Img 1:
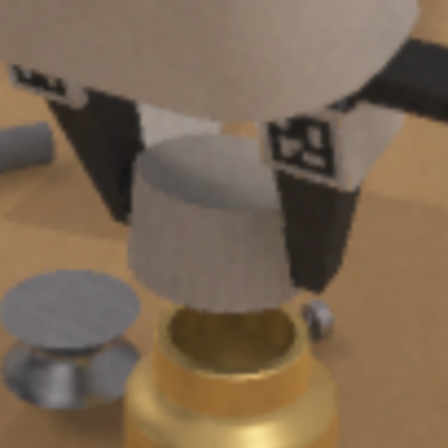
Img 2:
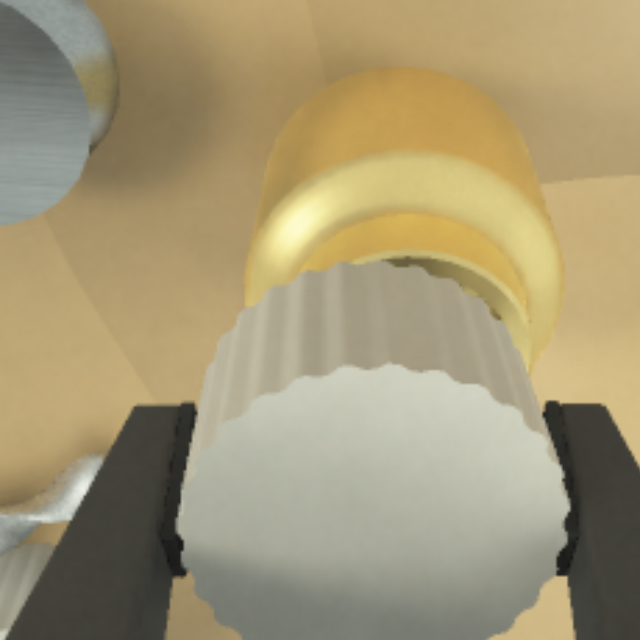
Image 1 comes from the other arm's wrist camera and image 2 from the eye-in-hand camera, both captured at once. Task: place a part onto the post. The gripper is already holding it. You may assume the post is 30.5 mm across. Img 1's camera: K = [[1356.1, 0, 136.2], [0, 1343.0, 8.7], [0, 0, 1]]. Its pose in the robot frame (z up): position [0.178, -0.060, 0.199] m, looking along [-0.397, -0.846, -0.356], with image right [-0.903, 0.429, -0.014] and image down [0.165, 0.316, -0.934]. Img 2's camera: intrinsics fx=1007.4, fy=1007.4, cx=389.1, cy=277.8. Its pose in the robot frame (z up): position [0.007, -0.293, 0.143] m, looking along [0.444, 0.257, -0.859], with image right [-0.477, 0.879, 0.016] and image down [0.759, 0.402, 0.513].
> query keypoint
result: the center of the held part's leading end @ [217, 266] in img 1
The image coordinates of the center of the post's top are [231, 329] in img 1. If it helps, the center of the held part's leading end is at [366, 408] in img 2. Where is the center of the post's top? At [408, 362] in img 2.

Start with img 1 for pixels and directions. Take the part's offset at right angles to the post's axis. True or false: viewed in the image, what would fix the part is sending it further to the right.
True
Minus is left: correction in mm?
3.0 mm
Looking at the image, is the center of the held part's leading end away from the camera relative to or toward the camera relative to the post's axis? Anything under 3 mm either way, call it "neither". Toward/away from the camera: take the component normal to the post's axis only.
away
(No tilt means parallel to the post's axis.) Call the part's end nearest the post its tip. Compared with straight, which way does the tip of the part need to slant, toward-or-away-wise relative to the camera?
Away from the camera
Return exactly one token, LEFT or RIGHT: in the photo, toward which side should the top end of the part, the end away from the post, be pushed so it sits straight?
LEFT
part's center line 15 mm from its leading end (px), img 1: [224, 197]
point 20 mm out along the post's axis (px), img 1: [232, 241]
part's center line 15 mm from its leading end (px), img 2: [372, 493]
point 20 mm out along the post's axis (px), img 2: [414, 475]
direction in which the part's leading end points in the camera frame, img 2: [-0.06, -0.43, 0.90]
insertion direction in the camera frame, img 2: [-0.02, -0.51, 0.86]
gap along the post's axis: 11.6 mm
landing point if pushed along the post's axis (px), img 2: [367, 347]
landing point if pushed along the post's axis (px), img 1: [216, 316]
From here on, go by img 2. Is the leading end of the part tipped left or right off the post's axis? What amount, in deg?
left, 2.5°
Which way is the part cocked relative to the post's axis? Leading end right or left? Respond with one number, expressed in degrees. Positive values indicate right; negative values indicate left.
-2.5
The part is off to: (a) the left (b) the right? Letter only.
a
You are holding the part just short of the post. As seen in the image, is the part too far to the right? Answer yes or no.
No
